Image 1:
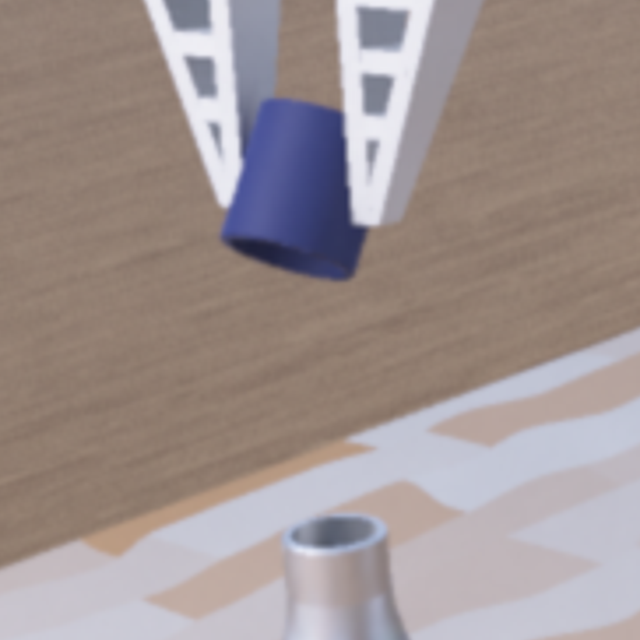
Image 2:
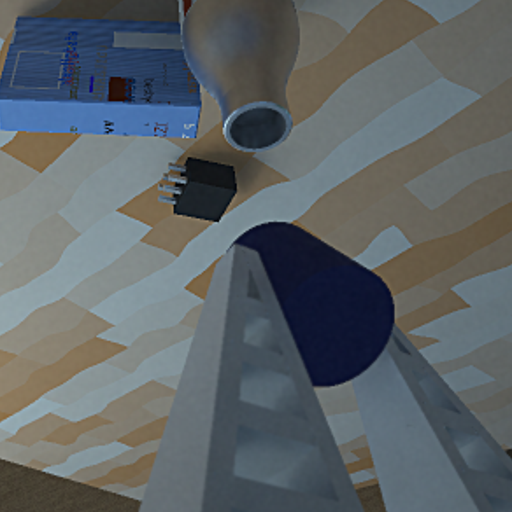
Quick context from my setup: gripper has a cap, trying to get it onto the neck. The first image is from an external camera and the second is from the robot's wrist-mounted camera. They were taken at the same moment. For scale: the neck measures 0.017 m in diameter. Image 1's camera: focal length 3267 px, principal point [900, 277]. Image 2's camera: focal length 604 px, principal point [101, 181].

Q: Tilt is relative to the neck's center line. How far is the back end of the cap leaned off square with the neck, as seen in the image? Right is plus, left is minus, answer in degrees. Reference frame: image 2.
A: 23°
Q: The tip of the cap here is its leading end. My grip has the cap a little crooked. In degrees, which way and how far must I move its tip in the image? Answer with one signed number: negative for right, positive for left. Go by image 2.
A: -23°
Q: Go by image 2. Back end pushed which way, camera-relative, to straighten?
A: Away from the camera.
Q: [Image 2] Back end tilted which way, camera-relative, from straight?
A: Toward the camera.
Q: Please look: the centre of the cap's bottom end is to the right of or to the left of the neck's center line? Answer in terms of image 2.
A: Left
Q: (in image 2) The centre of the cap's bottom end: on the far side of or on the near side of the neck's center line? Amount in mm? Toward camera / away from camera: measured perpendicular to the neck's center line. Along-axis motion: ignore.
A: Near side, 3 mm
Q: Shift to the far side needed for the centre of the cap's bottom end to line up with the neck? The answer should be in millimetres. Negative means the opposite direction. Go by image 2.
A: 3
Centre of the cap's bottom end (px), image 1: [286, 258]
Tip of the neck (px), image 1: [334, 532]
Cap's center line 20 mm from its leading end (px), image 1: [322, 140]
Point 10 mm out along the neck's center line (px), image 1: [329, 473]
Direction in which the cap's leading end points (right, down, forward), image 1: [-0.24, 0.94, -0.23]
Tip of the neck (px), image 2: [257, 128]
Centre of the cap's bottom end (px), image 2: [269, 273]
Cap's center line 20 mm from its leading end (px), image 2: [325, 320]
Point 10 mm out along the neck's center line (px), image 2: [263, 156]
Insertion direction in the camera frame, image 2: [0.05, -0.72, 0.69]
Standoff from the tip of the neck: 46 mm
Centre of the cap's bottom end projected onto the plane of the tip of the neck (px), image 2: [242, 123]
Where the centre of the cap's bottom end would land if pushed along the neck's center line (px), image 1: [311, 528]
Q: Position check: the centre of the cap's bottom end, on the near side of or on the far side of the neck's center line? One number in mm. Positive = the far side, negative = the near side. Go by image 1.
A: 3
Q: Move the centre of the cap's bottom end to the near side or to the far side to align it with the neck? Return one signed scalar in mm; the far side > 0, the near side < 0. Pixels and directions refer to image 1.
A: -3
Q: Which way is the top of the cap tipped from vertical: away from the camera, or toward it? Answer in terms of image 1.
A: away
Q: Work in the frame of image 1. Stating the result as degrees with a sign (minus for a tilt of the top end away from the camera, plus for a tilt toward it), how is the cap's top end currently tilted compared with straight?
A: -28°
